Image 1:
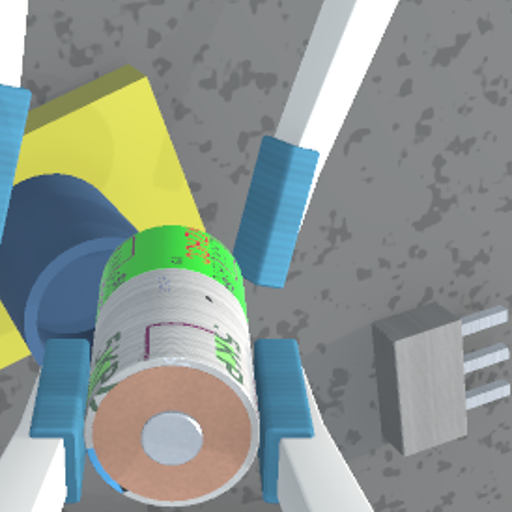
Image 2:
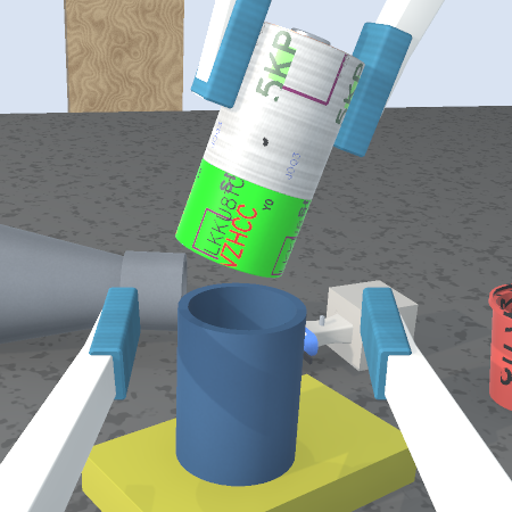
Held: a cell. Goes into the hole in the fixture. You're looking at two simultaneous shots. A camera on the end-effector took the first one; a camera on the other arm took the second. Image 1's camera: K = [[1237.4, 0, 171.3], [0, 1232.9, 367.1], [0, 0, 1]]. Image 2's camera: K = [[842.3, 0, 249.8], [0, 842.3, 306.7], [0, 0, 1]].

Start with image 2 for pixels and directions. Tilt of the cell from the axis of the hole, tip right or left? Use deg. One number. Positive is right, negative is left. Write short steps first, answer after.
Tip at (228, 255)
50 mm back along its center line: (309, 41)
If it were straight, that would be at (237, 26)
The difference has a component of 73.3 px right
At about 4.77 px/mm, that's 73.3 / 4.77 = 15.4 mm
Its rear end leans asin(15.4 / 50) = 18° that way, so its tip points left
So: -18
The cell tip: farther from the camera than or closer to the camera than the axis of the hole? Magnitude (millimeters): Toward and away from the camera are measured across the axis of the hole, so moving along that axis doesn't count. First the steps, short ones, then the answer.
Image 2: tip at (228, 255), hole at (242, 307)
Image 1: tip at (171, 290), hole at (104, 315)
Let g be the gap along the axis, d the offset away from image 2's camera, and s the offset to the right in image 2
s ≈ -3.8 mm
In image 2 it looks 11.6 mm out along the axis: 0.92 g + 0.4 d = 11.6
In image 1 it looks 12.5 mm across the axis (right is positive): -0.75 d - 0.66 s = 12.5
Solving: g = 18.4 mm, d = -13.3 mm
So: 13.3 mm closer
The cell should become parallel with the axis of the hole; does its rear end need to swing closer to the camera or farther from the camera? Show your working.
If it were straight, the cell would be seen about 70° from end-on
It's seen about 79° from end-on
Its rear end leans 79 - 70 = 9° farther from the camera, so its tip points closer to the camera
So: Closer
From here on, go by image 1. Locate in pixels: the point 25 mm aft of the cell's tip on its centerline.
(171, 355)
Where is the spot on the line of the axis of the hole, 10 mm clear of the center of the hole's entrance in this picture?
(119, 335)
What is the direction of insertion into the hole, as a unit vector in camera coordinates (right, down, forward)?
[-0.33, -0.42, 0.84]
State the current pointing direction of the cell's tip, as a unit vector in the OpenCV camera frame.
[0.00, -0.48, 0.88]
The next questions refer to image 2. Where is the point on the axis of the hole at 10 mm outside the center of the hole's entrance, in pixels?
(244, 269)
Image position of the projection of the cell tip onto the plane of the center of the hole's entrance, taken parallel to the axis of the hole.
(225, 328)
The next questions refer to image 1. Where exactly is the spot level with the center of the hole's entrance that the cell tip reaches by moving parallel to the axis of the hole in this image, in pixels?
(140, 255)
